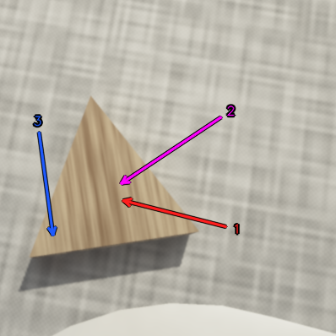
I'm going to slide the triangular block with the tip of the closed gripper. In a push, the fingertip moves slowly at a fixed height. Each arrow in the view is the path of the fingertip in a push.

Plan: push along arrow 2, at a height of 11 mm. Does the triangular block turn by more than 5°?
No.
